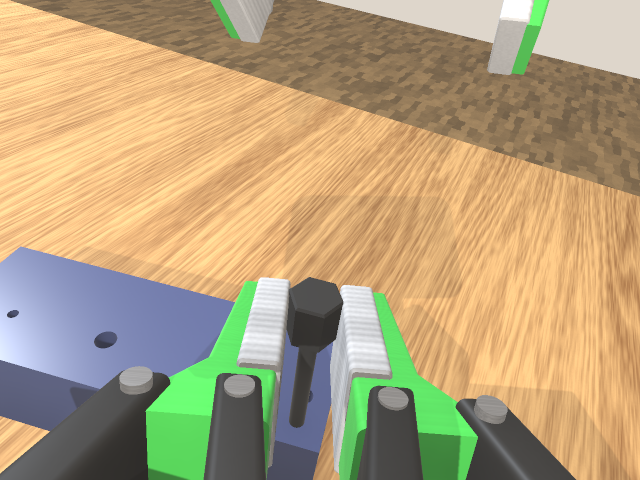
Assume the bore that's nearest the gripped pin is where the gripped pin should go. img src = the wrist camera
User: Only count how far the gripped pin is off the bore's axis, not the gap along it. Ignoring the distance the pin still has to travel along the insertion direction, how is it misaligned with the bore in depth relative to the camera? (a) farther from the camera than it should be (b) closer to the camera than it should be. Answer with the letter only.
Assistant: b
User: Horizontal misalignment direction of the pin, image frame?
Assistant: left
